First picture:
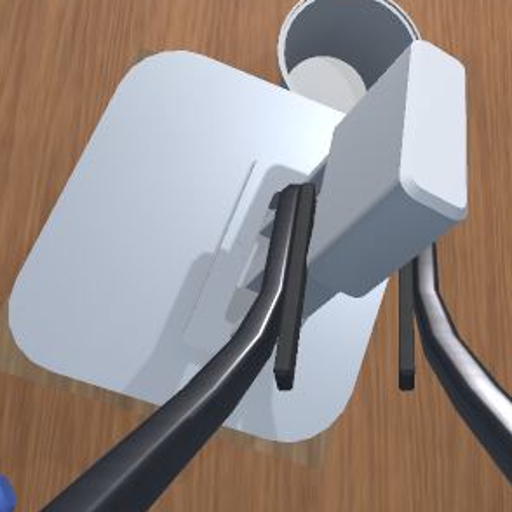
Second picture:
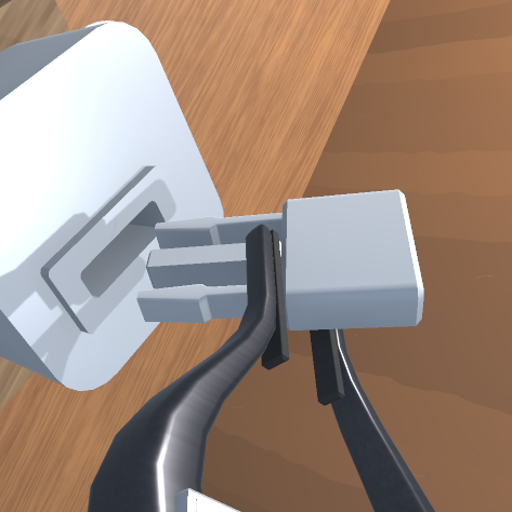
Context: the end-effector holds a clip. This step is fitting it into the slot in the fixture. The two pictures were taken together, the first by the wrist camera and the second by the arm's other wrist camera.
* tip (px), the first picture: [264, 283]
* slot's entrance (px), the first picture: [269, 259]
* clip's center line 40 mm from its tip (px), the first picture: [405, 150]
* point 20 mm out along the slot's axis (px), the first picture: [282, 252]
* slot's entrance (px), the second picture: [125, 248]
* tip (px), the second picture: [151, 270]
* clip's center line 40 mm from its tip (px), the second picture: [365, 256]
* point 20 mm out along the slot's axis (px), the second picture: [193, 260]
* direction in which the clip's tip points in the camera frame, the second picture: [-0.97, 0.05, 0.26]
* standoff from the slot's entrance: 12 mm
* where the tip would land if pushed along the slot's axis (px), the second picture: [110, 262]
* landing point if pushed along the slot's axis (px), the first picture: [257, 284]

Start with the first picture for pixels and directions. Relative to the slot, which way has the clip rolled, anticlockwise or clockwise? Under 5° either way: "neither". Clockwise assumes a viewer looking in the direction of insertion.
neither

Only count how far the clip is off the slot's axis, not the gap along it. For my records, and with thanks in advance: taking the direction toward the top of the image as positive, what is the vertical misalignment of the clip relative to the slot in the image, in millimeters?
-4 mm

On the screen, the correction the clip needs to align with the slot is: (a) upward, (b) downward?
(a) upward

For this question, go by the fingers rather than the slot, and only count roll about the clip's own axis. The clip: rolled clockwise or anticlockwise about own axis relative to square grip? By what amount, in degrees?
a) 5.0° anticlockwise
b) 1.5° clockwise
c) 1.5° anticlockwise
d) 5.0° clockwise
d

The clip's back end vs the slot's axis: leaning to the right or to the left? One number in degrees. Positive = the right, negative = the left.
19.9

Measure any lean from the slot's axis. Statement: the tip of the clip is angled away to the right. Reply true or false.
false

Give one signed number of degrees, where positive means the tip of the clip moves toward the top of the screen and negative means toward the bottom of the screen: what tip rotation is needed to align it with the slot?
23.6

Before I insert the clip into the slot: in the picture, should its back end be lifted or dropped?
Dropped
